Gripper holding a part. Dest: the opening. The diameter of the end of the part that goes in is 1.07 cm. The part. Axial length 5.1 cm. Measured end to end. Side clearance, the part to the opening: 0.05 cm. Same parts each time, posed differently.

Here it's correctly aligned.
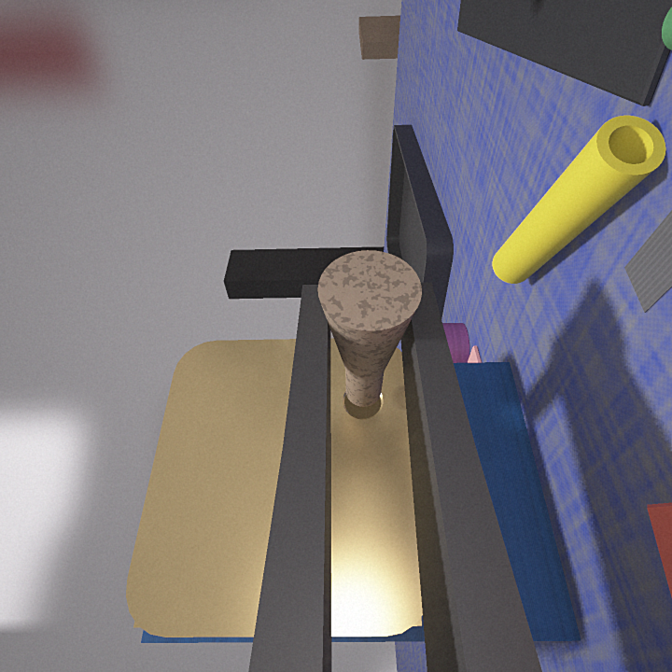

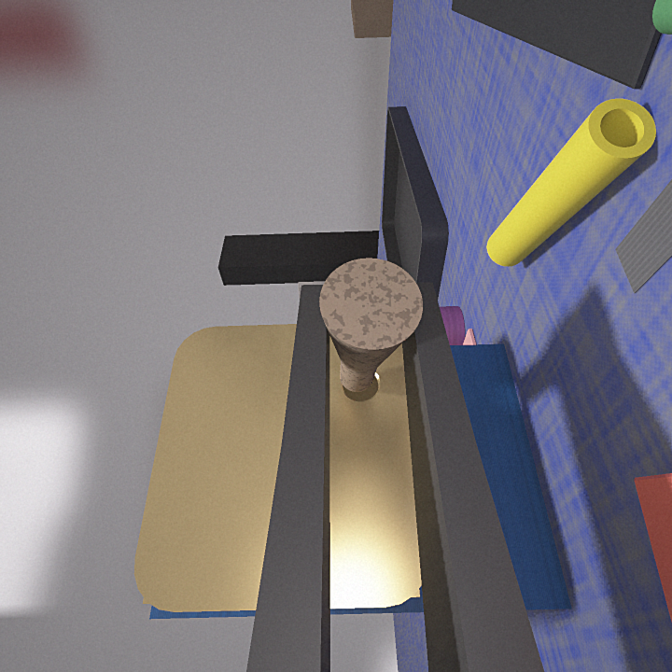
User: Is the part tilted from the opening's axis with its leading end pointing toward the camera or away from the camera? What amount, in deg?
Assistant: 7 deg away

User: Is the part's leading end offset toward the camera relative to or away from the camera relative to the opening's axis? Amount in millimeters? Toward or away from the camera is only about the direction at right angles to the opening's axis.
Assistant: 0 mm

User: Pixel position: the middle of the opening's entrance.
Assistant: x=360, y=383

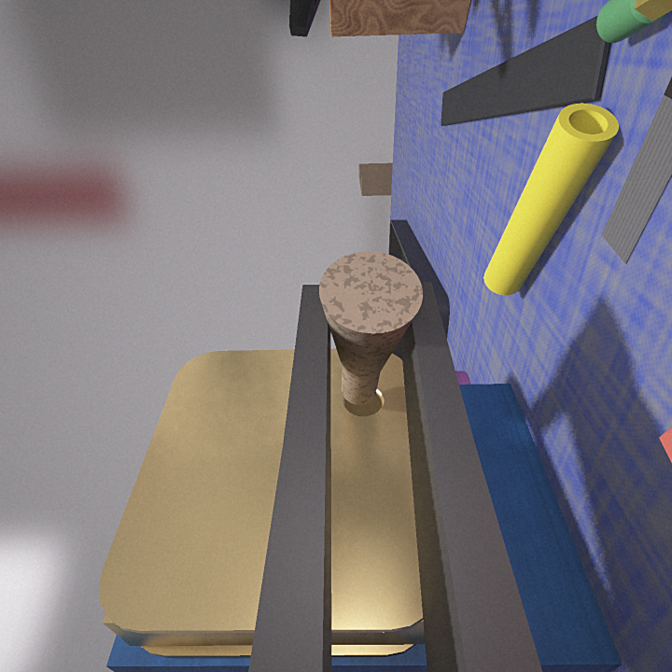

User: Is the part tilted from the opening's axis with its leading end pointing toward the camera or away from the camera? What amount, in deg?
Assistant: 16 deg away

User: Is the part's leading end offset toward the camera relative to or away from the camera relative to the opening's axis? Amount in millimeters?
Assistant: 0 mm

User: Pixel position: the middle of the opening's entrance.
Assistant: x=363, y=400

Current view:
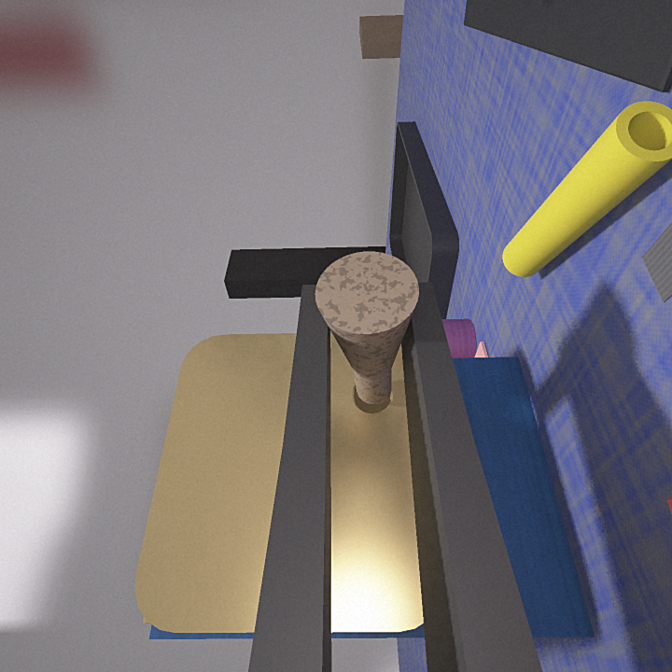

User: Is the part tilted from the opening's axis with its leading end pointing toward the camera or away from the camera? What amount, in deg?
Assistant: 2 deg away

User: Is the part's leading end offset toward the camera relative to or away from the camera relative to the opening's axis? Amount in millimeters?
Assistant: 0 mm

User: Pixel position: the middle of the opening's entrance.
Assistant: x=372, y=394

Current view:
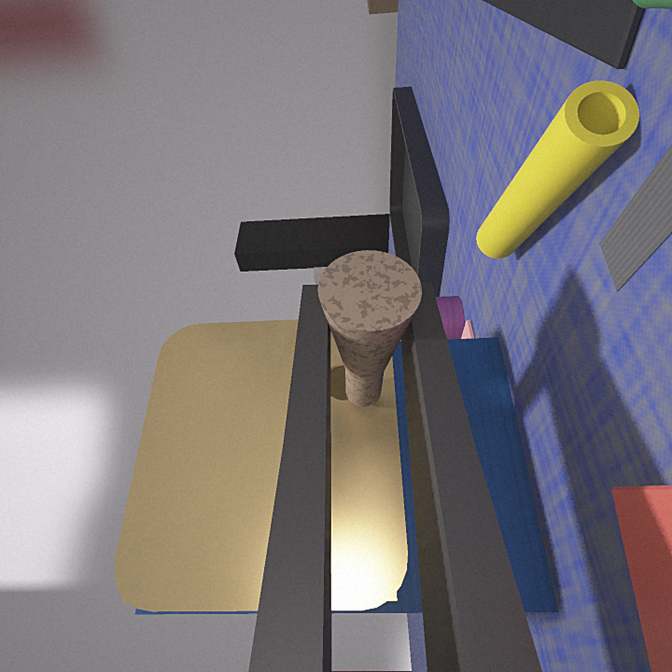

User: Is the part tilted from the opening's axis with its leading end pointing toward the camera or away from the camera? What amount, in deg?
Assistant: 4 deg toward

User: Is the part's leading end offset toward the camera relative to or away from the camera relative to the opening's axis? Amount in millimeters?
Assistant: 5 mm toward

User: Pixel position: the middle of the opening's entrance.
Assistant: x=344, y=381

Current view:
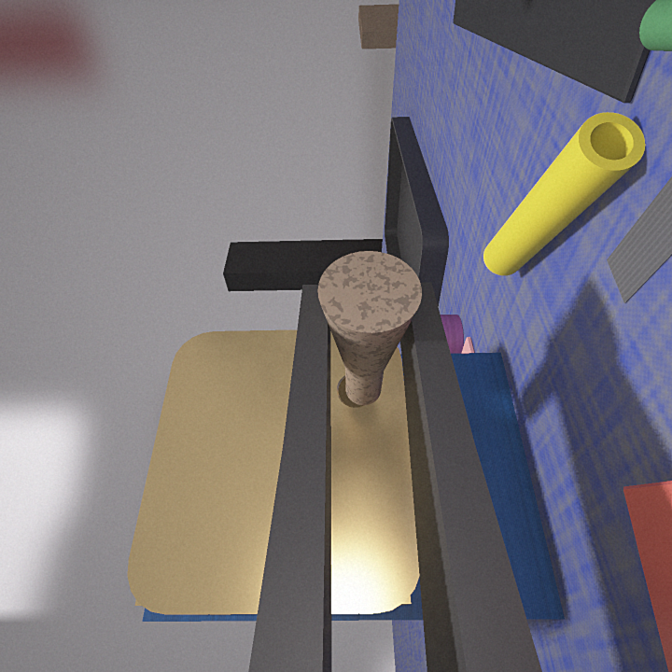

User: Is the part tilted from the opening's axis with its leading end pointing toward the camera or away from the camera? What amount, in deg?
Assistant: 0 deg

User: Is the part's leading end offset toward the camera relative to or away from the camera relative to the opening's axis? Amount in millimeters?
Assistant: 4 mm toward

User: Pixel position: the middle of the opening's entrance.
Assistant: x=356, y=389
